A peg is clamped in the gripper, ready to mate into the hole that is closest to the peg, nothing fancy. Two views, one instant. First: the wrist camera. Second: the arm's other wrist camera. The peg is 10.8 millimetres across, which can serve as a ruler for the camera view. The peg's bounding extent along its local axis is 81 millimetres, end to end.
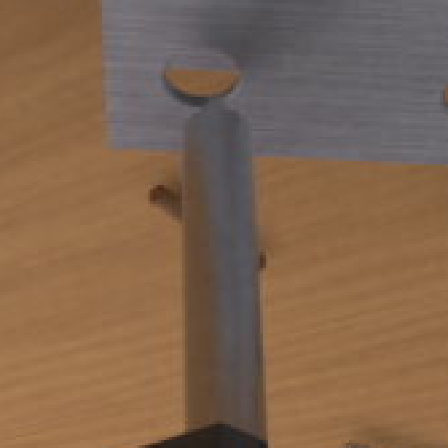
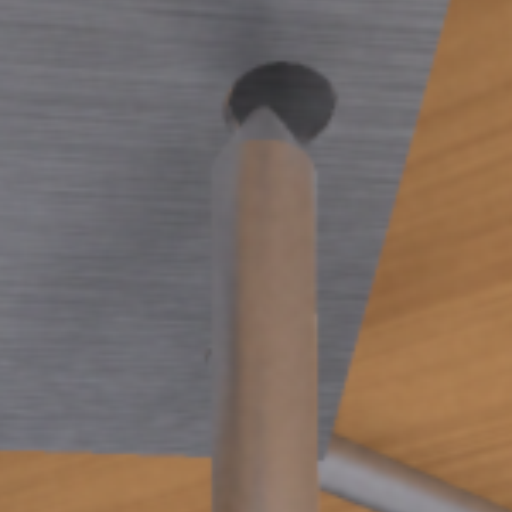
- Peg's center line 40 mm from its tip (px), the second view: [264, 483]
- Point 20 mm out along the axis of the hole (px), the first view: [203, 193]
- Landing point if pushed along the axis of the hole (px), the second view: [262, 93]
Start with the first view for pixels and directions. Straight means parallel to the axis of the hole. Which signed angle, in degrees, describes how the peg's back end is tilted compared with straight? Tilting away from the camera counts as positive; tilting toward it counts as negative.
-8°
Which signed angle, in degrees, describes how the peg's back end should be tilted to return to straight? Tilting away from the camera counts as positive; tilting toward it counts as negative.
+8°
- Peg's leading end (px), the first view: [215, 104]
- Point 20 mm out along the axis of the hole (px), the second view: [285, 270]
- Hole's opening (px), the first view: [202, 79]
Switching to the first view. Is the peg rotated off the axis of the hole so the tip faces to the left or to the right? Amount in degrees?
Left, 1°
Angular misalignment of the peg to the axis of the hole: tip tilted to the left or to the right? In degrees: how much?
Left, 1°
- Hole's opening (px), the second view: [281, 111]
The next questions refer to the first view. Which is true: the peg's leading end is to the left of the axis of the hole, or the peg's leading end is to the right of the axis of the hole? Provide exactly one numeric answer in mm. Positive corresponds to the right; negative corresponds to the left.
+2.0
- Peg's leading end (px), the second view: [262, 115]
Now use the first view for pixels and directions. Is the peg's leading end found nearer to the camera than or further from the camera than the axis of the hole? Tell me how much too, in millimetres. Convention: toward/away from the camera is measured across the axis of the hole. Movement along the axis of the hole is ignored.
Further, 2.3 mm
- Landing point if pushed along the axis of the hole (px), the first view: [215, 89]
